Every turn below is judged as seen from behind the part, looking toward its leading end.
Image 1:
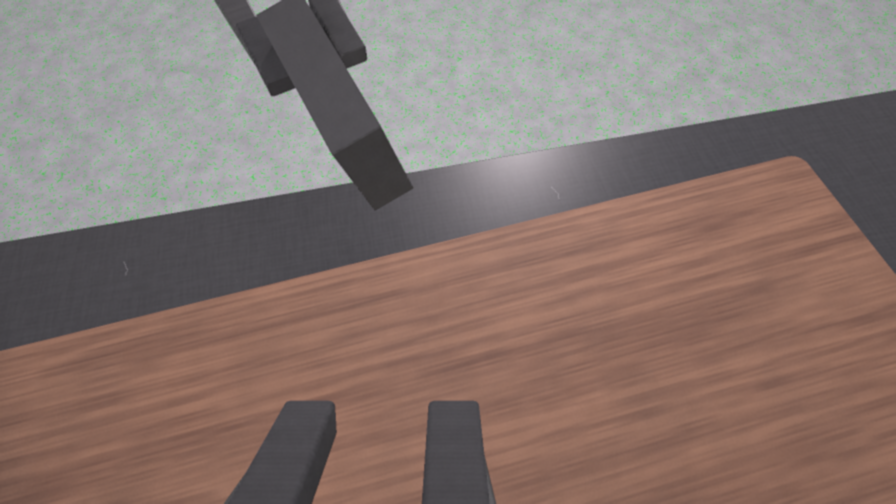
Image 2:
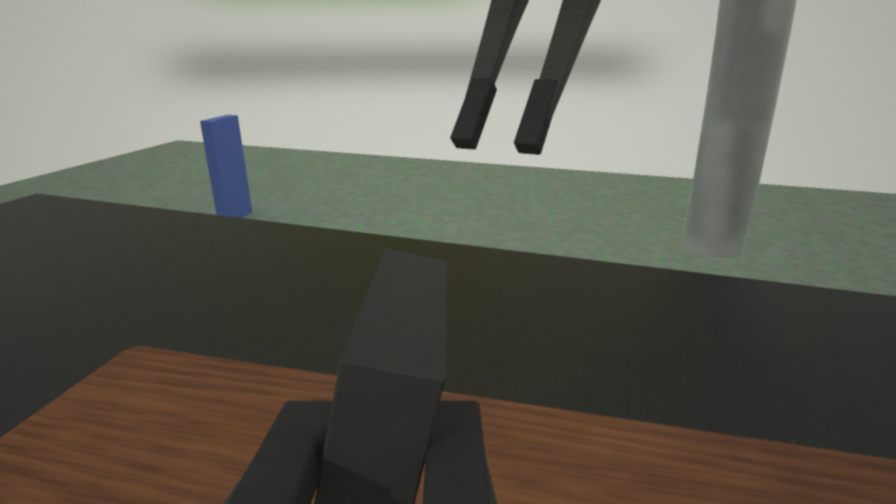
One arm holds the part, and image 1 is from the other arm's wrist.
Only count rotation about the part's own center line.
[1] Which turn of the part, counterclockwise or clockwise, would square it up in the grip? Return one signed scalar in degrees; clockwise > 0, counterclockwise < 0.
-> -12
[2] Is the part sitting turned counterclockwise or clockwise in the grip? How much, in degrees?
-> Clockwise, 12 degrees
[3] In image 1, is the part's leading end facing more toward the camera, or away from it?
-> Toward
